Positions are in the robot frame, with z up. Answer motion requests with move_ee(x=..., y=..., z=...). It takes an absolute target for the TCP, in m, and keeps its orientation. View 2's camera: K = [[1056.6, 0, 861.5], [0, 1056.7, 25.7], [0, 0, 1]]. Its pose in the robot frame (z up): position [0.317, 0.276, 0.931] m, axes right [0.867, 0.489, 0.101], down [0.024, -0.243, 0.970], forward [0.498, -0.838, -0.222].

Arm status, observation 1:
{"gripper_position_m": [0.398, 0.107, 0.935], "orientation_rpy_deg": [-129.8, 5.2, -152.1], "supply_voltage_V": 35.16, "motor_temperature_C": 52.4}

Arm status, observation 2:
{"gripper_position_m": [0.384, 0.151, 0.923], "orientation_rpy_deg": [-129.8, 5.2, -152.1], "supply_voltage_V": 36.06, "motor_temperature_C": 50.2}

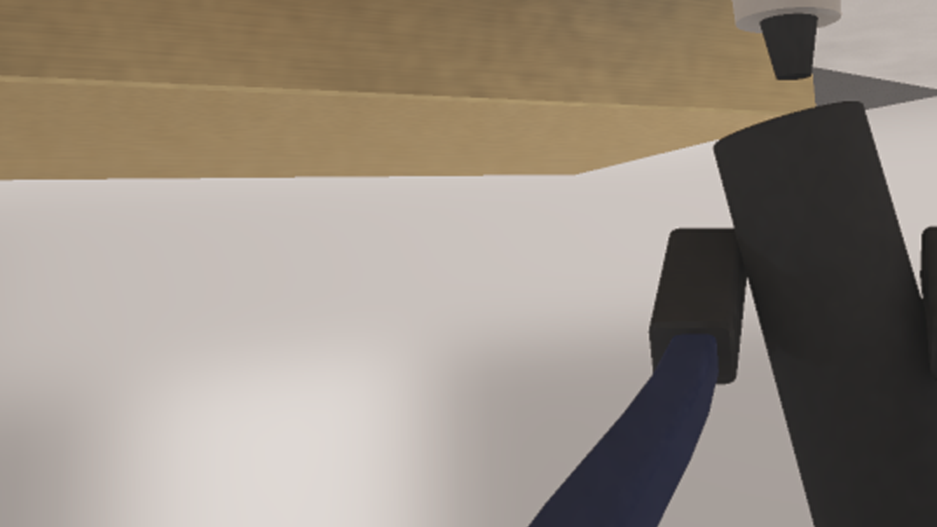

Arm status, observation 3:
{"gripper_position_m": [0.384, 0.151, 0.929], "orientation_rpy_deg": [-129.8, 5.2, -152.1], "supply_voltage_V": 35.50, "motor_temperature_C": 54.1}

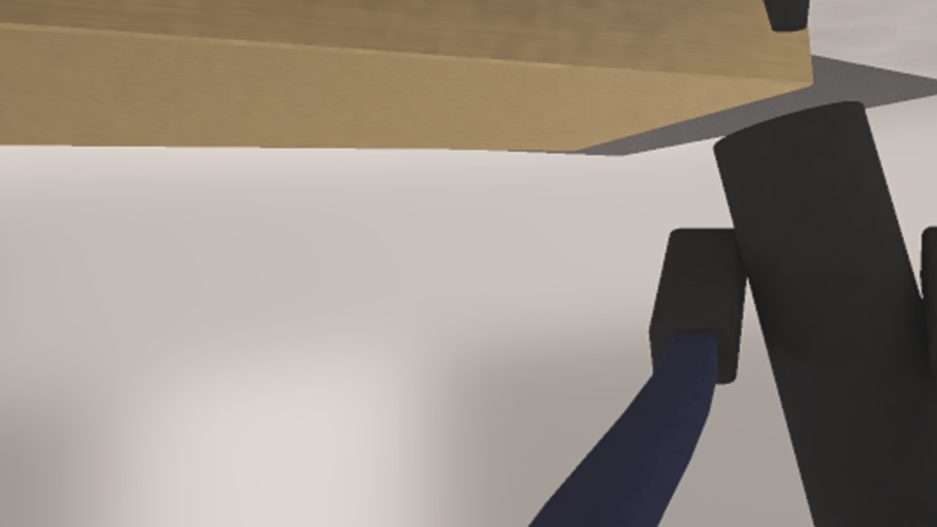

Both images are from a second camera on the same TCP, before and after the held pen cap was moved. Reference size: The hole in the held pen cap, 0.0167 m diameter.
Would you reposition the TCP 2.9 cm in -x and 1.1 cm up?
move_ee(x=0.355, y=0.151, z=0.940)
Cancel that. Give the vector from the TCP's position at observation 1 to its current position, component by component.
[-0.014, 0.044, -0.006]
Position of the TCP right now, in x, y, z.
[0.384, 0.151, 0.929]
